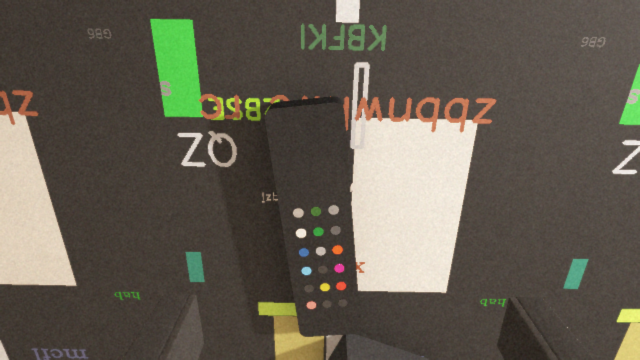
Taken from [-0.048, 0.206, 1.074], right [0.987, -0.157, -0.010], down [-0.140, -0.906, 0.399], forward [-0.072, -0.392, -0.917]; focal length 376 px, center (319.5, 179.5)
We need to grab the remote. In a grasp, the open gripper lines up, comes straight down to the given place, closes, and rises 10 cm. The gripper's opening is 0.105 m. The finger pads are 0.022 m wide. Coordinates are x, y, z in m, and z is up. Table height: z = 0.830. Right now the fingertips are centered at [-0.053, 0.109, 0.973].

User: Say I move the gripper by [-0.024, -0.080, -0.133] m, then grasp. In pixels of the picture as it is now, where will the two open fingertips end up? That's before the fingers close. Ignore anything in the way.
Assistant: [251, 274] and [389, 275]

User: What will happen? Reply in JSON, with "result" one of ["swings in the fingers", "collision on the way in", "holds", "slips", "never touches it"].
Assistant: {"result": "holds"}
